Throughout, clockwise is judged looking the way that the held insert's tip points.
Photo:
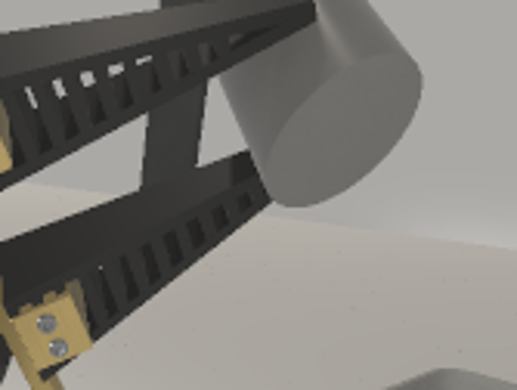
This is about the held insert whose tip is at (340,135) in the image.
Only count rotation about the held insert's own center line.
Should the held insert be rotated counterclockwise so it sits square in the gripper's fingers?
Yes
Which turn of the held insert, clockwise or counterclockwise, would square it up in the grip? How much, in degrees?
23° counterclockwise
